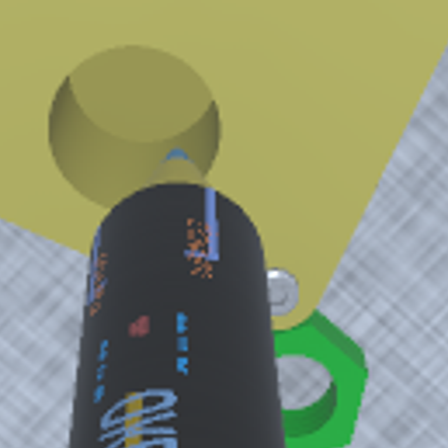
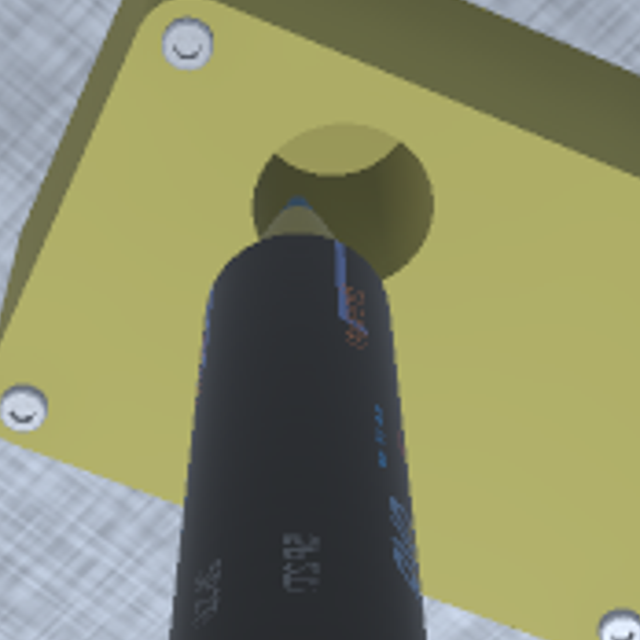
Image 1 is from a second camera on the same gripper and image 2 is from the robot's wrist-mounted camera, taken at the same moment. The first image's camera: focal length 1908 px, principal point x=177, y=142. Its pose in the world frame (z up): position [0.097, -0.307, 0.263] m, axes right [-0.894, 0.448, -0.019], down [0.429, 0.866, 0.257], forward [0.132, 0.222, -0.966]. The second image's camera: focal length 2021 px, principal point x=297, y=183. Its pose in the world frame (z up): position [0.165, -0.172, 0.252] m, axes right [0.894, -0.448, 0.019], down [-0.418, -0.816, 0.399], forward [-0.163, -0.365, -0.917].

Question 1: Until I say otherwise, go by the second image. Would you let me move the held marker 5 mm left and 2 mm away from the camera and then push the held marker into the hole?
Not yet. That move goes the wrong way. Tilt the held marker's back end 4.4° away from the camera, pivoting on its leading end. Shift the held marker 5 mm right and 2 mm away from the camera. Then guide it straight in.
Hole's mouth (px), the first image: x=134, y=130
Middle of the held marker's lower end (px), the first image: x=177, y=155
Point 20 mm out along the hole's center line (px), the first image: x=126, y=176
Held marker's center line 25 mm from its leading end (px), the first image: x=177, y=234
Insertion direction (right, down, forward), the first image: [0.02, -0.26, 0.97]
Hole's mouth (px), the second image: x=343, y=207
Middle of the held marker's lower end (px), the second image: x=297, y=203
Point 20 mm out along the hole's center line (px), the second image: x=350, y=286
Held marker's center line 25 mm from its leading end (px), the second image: x=297, y=288
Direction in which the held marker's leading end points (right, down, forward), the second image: [0.00, -0.33, 0.94]
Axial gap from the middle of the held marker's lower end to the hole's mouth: 3 mm
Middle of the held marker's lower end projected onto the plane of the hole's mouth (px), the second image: x=297, y=191
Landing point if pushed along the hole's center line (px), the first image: x=177, y=147
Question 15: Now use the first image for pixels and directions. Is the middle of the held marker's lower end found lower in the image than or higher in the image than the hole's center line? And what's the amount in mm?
2 mm lower
